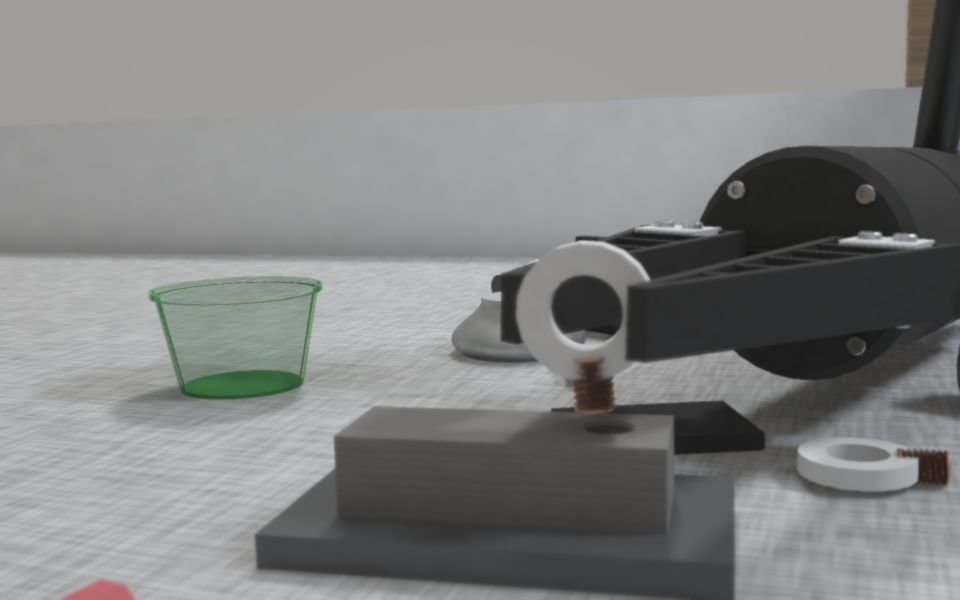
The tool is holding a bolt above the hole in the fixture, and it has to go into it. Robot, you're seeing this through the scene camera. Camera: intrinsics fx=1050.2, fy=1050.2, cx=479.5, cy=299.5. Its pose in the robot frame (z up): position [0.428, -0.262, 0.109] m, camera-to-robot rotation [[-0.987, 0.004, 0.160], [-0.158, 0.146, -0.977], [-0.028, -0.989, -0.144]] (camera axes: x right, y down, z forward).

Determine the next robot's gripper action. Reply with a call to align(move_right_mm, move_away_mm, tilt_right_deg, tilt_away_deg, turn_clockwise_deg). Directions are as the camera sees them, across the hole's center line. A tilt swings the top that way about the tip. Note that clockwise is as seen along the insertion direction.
align(2.5, 4.4, 4, 0, 0)

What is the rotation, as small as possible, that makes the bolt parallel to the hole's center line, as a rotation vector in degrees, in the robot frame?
[0, -4, 0]

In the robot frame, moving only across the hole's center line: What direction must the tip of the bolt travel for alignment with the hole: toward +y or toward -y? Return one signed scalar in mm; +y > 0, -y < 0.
-4.5

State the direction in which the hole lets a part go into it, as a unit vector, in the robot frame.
[0.00, 0.00, -1.00]
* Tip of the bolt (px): (595, 409)
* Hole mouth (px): (608, 427)
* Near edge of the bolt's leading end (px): (595, 414)
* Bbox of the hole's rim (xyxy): [585, 421, 632, 433]
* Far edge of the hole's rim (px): (608, 421)
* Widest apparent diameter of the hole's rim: 47 px
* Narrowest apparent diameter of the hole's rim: 12 px
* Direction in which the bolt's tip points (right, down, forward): [0.11, 0.98, 0.14]
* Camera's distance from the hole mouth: 20.4 cm
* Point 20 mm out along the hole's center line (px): (607, 324)

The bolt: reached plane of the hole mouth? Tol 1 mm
No
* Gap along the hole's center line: 4.6 mm
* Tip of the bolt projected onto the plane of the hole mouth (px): (595, 433)
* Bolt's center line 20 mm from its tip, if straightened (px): (594, 303)
